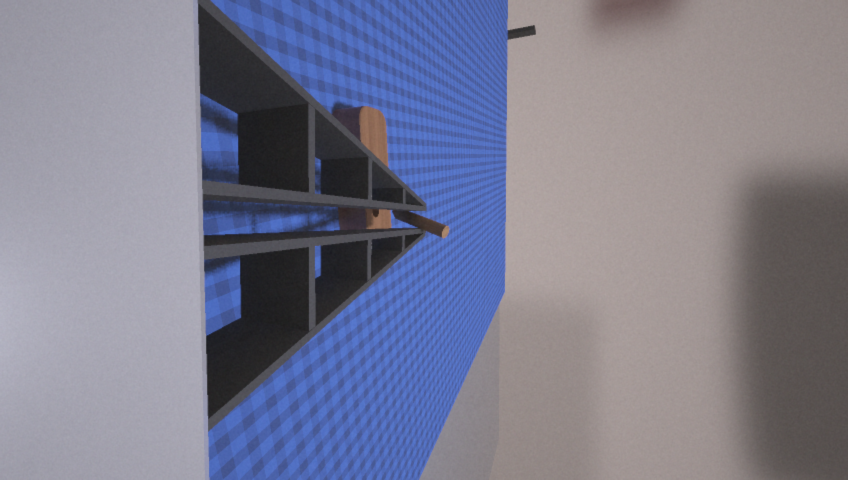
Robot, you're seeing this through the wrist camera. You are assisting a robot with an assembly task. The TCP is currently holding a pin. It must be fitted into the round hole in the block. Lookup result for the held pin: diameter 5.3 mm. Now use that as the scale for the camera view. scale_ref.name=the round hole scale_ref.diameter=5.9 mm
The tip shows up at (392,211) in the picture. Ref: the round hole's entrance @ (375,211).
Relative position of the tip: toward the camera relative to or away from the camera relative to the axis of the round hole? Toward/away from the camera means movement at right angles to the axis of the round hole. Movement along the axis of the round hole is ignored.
Toward
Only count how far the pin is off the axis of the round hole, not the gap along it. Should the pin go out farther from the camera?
Yes
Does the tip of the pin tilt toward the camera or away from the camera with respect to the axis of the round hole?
Away
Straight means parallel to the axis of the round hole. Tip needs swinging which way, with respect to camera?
Toward the camera.
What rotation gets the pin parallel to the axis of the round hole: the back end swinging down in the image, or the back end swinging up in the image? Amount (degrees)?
Up, 16°
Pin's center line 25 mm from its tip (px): (438,229)
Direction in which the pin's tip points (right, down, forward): [-0.79, -0.34, 0.51]
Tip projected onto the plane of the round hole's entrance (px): (372,210)
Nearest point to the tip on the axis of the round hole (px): (396,211)
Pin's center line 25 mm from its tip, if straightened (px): (446,211)
